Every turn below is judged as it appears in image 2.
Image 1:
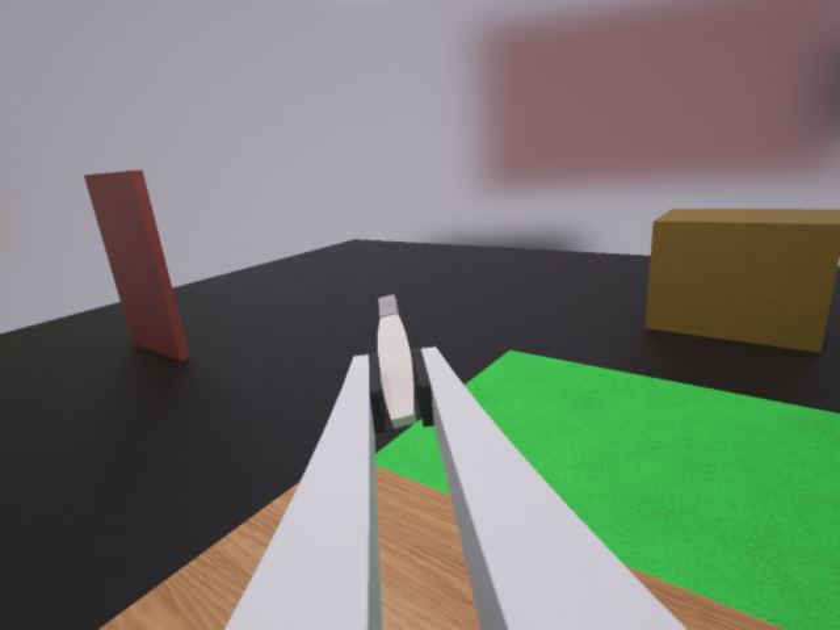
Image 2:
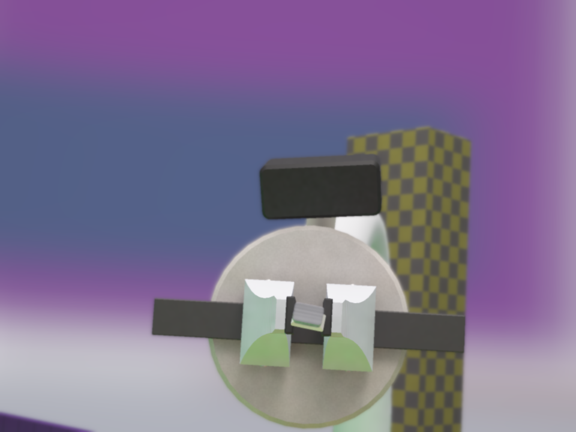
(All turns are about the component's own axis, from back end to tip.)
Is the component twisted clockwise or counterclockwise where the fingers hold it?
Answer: clockwise
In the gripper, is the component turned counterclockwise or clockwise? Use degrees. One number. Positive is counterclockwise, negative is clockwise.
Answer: -8
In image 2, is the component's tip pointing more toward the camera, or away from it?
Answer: toward
